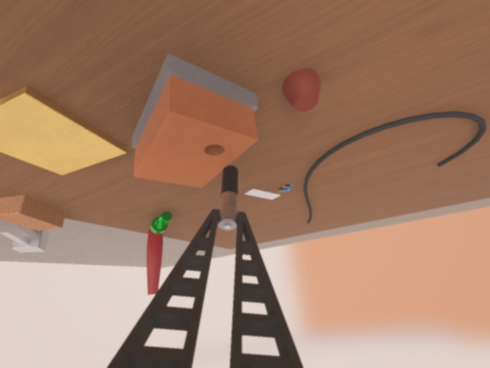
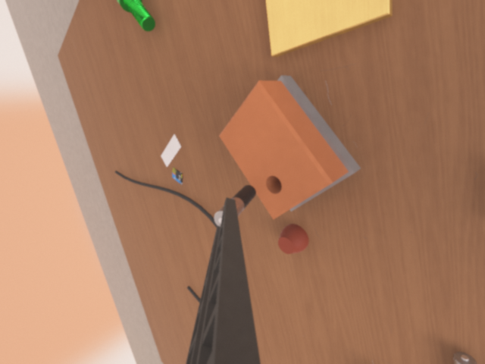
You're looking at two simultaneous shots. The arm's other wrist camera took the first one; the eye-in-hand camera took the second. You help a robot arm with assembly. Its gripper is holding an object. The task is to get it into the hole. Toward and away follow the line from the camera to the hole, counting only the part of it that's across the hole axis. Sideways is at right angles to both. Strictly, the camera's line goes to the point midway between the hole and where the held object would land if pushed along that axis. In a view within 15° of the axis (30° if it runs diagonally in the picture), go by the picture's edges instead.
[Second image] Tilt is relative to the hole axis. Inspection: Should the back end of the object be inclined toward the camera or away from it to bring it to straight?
The back end should be inclined 18.4° away from the camera.
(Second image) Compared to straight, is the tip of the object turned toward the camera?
No
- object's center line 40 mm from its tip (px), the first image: x=228, y=219
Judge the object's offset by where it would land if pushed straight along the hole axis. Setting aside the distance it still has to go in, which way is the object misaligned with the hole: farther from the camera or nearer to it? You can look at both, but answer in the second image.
Farther
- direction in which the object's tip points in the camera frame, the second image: [0.36, -0.32, 0.88]
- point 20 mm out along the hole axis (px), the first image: x=216, y=178
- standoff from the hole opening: 9 mm
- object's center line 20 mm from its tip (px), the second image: x=238, y=202
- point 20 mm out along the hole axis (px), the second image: x=255, y=194
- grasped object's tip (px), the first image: x=230, y=170
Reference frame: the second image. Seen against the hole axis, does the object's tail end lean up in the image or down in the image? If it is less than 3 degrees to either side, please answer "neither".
down
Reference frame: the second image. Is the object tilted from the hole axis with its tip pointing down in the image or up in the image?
up
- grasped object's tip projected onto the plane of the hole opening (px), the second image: x=257, y=187
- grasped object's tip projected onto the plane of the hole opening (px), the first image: x=229, y=159
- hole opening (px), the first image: x=214, y=150
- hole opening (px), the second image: x=273, y=184
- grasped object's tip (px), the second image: x=249, y=191
